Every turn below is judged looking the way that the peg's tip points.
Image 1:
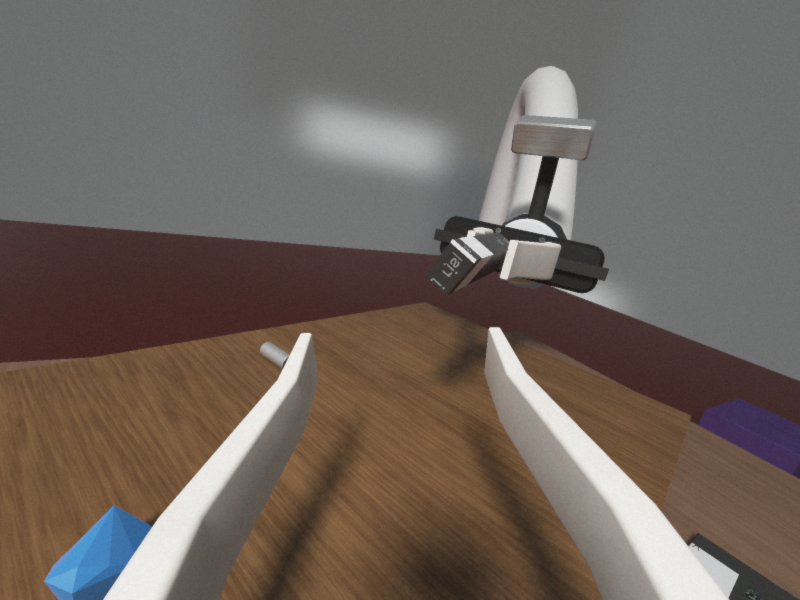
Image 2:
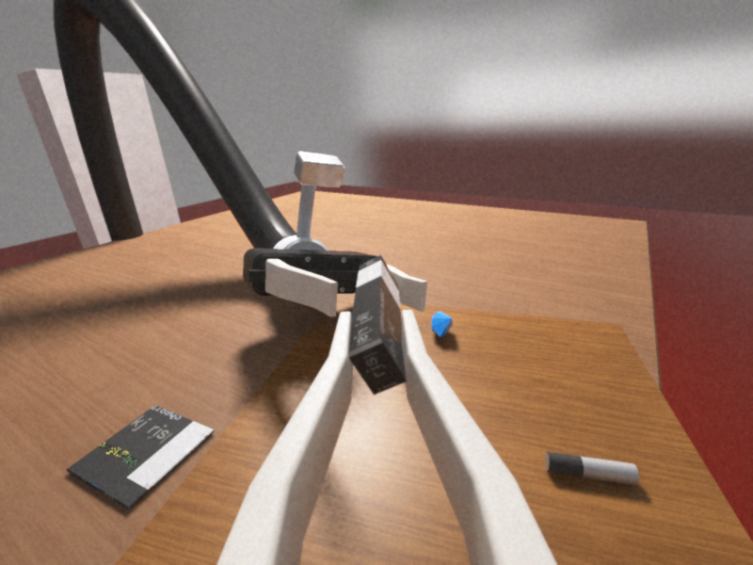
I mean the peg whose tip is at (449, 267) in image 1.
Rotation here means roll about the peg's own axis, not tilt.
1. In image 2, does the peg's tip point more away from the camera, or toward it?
away

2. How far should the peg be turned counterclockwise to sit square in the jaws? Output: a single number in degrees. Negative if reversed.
-27

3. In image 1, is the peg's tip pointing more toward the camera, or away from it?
toward
